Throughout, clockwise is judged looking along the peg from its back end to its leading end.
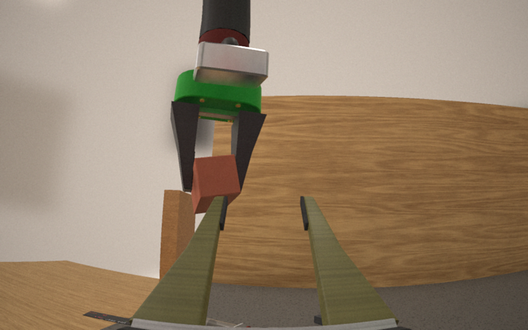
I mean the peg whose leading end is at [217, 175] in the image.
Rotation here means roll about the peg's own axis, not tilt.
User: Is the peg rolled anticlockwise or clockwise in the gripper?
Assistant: Clockwise
